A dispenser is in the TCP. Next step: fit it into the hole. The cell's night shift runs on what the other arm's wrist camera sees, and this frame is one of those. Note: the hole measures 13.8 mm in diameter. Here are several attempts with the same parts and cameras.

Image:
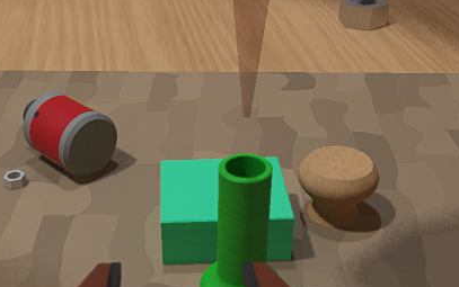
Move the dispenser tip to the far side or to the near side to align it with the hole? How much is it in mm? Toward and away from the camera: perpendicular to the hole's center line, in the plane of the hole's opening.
near side, 0.5 mm
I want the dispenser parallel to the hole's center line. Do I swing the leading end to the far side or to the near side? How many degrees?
0.0°
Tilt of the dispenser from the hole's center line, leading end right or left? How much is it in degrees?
0.0°
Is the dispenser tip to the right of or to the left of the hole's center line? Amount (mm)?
left, 0.3 mm
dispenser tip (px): (246, 116)

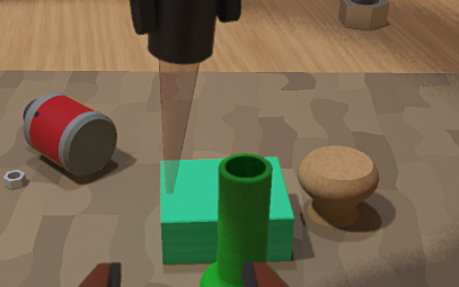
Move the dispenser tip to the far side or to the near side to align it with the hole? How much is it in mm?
far side, 22.7 mm
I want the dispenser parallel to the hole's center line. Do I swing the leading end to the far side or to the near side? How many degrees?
far side, 2.0°
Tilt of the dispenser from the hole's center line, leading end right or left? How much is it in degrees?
left, 5.3°
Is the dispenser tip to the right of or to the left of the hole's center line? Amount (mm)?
left, 24.0 mm
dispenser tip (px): (169, 192)

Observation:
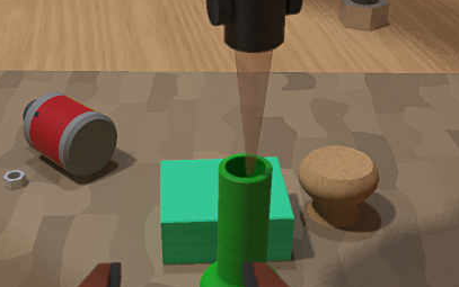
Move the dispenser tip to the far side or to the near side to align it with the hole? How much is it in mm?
far side, 4.6 mm
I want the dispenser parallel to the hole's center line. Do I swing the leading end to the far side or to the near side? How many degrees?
far side, 1.9°
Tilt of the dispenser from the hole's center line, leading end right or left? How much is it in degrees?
right, 1.0°
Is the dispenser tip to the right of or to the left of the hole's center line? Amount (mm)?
right, 1.8 mm
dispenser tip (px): (250, 173)

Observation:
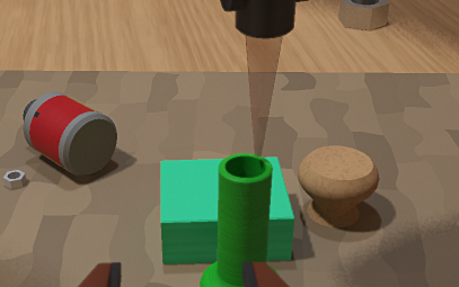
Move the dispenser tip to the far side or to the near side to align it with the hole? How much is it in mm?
near side, 4.0 mm
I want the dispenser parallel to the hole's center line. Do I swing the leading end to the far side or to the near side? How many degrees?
0.0°
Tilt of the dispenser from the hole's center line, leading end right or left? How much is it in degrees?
0.0°
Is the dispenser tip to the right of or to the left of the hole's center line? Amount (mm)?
right, 4.0 mm
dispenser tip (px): (257, 155)

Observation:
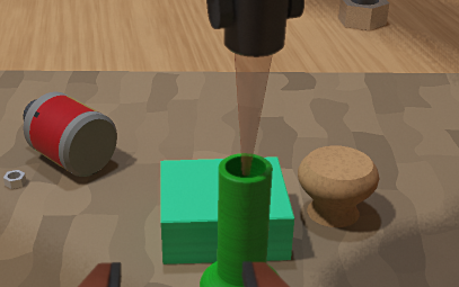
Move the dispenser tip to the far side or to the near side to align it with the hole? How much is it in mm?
far side, 4.6 mm
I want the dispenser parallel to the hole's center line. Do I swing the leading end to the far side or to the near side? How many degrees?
near side, 0.3°
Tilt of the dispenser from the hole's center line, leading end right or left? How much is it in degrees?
left, 1.1°
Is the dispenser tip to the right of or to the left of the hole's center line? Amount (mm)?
right, 0.2 mm
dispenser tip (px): (245, 173)

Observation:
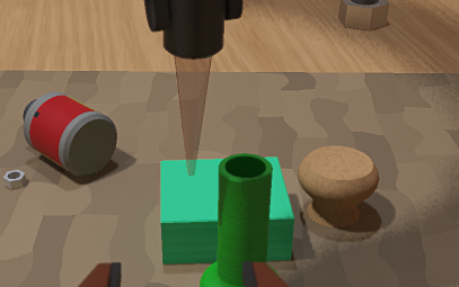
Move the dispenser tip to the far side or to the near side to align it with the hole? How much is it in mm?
far side, 5.1 mm
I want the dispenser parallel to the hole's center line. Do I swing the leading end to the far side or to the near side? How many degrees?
near side, 1.2°
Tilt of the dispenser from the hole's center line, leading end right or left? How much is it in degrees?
left, 1.5°
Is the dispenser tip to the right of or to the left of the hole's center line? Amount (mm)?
left, 17.8 mm
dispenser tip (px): (191, 174)

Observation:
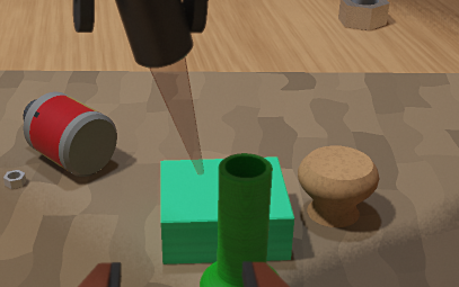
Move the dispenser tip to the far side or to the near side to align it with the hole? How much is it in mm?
far side, 5.6 mm
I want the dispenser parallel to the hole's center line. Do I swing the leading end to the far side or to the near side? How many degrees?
near side, 4.9°
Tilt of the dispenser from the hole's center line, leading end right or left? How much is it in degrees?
right, 13.0°
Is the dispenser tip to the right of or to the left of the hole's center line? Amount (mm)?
left, 14.6 mm
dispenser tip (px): (200, 172)

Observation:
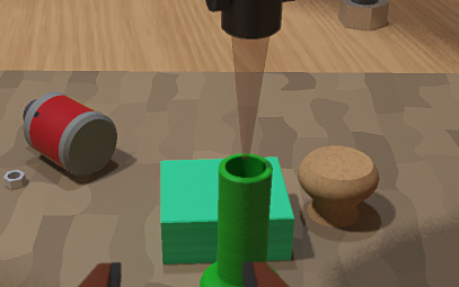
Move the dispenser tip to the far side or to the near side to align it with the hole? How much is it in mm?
0.0 mm
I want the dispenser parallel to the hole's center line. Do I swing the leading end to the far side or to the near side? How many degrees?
0.0°
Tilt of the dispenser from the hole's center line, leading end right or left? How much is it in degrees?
0.0°
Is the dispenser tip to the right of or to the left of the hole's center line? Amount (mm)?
0.0 mm
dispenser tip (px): (245, 158)
